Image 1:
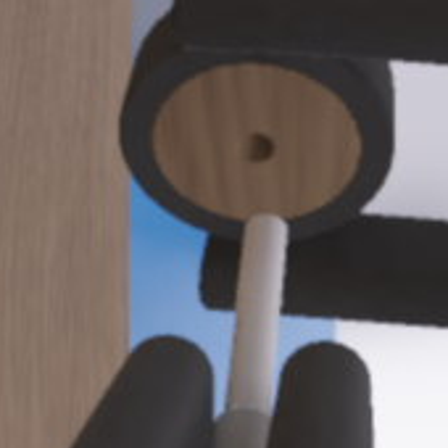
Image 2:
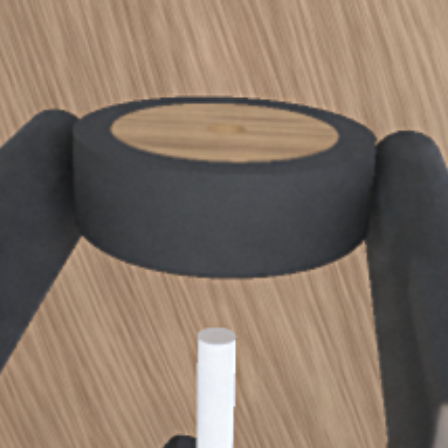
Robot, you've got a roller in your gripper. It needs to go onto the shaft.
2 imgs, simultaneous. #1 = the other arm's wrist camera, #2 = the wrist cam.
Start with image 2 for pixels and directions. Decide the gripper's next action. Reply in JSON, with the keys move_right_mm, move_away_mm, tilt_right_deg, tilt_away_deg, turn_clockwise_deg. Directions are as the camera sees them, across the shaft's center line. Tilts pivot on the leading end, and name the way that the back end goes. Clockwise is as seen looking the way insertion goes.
{"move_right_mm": -0.2, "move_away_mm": -3.2, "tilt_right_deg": 0, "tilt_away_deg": 0, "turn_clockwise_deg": 0}
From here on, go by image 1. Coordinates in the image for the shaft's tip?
(266,228)
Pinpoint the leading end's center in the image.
(255,147)
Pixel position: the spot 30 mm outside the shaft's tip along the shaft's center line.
(279,106)
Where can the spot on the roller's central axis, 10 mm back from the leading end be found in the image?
(260,110)
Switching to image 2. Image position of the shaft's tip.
(216,336)
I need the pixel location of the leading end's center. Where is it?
(221,220)
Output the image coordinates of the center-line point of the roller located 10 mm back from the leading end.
(223,159)
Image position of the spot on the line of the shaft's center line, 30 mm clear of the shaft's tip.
(222,157)
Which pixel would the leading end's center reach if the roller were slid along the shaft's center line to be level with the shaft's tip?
(218,326)
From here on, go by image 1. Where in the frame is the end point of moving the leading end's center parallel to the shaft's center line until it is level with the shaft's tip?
(244,227)
